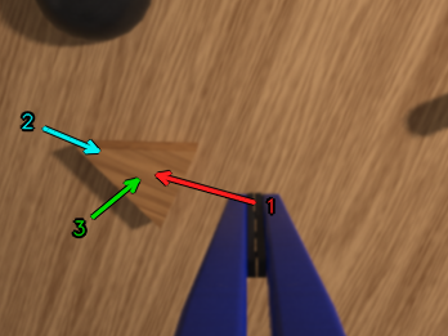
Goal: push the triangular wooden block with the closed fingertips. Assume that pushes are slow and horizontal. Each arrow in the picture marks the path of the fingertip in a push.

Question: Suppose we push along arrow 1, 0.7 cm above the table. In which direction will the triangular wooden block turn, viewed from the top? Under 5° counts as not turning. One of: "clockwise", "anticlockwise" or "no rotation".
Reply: no rotation
